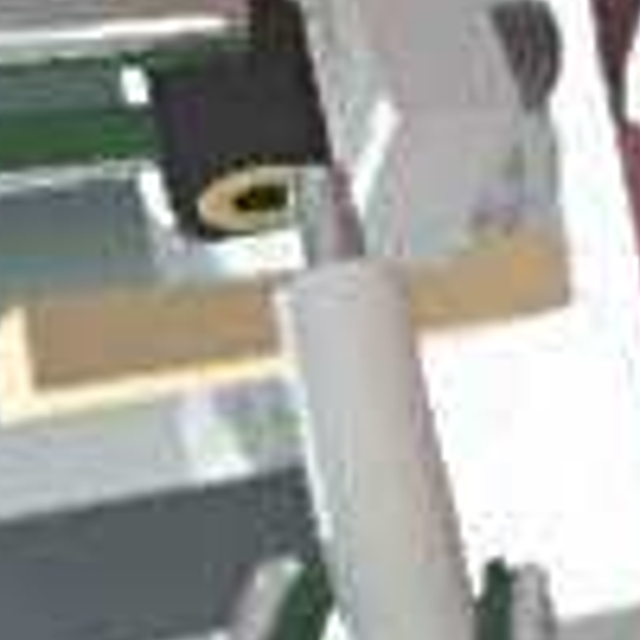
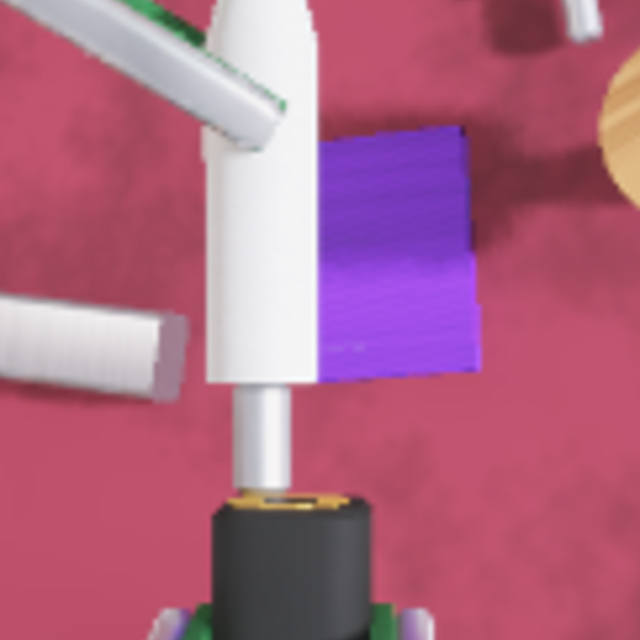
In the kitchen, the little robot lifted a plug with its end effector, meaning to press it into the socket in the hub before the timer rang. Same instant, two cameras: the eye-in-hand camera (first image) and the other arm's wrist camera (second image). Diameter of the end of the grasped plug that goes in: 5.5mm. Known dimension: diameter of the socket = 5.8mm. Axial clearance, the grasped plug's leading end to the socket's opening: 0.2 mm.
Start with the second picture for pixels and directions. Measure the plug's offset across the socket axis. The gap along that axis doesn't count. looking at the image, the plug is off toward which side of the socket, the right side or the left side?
the left side

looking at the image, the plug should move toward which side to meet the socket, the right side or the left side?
the right side

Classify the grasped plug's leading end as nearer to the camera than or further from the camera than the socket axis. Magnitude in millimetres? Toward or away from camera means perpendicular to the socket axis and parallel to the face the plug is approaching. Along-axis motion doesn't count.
5.1 mm further

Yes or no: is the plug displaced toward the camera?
No
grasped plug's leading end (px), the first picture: (316, 172)
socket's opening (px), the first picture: (264, 197)
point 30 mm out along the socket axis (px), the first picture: (328, 527)
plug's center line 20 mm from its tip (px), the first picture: (361, 388)
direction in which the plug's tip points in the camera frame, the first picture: [-0.22, -0.89, 0.40]
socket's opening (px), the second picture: (289, 501)
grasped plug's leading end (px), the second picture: (262, 494)
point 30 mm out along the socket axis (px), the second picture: (288, 180)
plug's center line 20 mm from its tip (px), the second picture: (261, 288)
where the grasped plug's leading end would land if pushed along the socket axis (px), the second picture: (262, 495)
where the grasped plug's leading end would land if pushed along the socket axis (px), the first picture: (316, 171)

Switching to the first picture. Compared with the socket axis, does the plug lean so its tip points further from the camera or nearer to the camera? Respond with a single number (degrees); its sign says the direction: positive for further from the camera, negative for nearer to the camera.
0
